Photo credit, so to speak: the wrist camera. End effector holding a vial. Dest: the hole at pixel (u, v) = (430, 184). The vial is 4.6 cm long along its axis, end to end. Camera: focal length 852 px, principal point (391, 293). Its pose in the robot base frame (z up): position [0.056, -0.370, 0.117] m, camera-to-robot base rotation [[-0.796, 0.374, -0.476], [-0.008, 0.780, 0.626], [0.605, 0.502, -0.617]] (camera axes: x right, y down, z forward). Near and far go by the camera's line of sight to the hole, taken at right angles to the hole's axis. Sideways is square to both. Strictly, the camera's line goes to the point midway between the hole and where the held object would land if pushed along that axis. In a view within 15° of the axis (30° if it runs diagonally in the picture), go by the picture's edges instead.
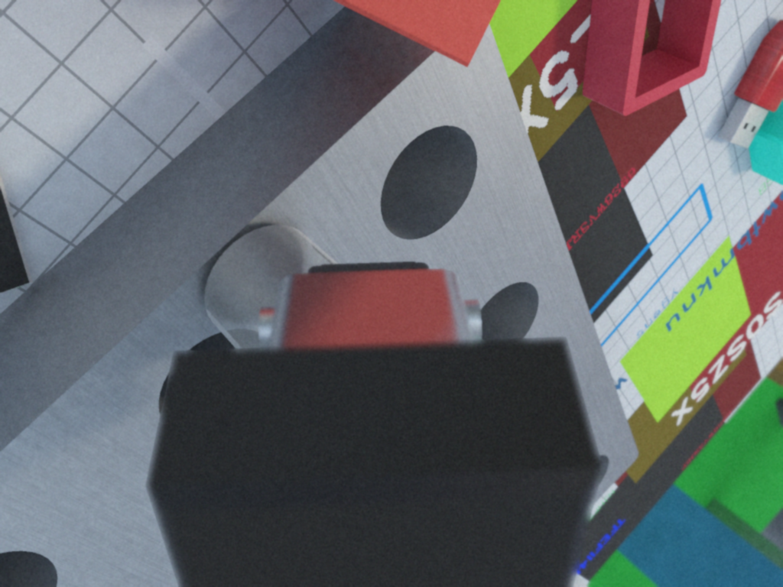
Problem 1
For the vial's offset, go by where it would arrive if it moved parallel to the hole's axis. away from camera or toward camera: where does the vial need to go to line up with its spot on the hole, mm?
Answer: away from camera, 18.4 mm
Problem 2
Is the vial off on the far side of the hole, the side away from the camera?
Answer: No
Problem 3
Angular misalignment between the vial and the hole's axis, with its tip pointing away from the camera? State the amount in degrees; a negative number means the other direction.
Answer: -1
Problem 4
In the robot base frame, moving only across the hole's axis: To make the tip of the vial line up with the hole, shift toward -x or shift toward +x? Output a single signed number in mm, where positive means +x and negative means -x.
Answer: -33.8
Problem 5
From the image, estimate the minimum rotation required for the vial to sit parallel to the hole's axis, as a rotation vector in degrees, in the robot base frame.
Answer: [1, 0, 0]
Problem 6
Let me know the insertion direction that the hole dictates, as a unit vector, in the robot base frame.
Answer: [0.00, 0.00, -1.00]
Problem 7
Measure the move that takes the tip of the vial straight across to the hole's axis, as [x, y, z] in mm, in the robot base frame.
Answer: [-33.8, -4.0, 0.0]
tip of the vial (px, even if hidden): (258, 277)
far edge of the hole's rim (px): (457, 211)
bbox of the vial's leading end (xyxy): [207, 227, 305, 324]
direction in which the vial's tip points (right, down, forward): [-0.61, -0.52, 0.60]
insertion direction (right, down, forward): [-0.61, -0.50, 0.62]
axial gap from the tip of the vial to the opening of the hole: 0.3 mm
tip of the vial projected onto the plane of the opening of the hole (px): (257, 276)
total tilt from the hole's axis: 1 degree
